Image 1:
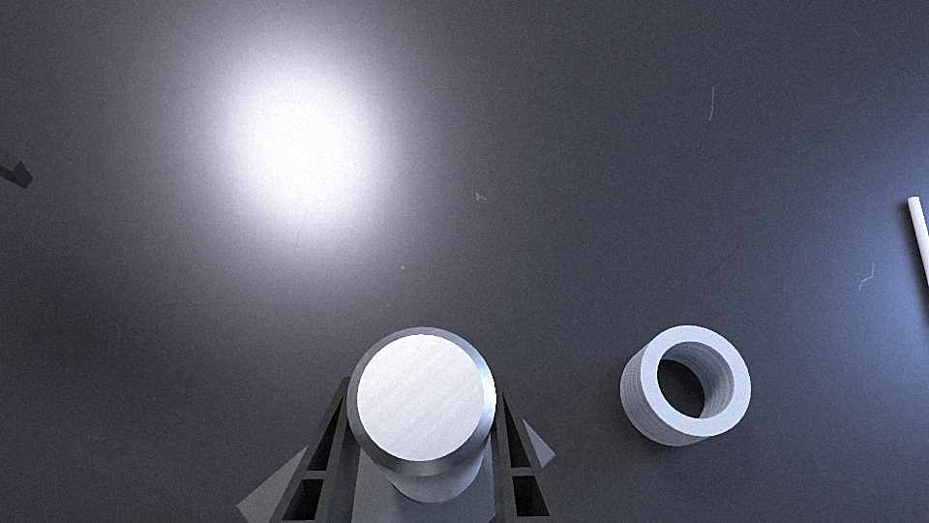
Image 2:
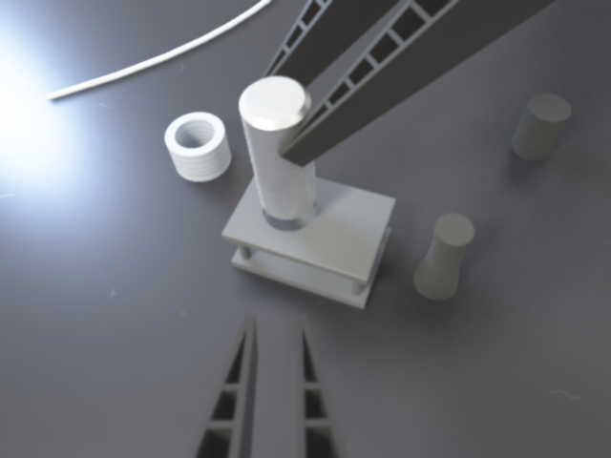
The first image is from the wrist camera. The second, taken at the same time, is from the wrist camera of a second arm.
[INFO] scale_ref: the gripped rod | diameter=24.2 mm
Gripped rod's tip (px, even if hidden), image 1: [432, 450]
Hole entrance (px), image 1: [431, 453]
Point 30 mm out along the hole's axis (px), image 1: [433, 437]
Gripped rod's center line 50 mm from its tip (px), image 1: [423, 408]
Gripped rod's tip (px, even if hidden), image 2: [288, 198]
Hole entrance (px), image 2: [289, 208]
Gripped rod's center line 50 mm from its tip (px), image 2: [277, 119]
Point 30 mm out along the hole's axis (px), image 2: [284, 165]
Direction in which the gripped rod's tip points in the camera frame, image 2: [0.05, 0.51, 0.86]
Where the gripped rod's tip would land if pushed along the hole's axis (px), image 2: [289, 208]
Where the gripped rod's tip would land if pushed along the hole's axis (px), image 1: [432, 453]

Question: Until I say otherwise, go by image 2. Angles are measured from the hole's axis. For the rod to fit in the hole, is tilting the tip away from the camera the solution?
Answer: No

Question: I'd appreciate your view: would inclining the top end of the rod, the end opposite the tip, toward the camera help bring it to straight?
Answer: No

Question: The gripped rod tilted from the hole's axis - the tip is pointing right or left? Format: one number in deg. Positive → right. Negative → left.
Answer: 0
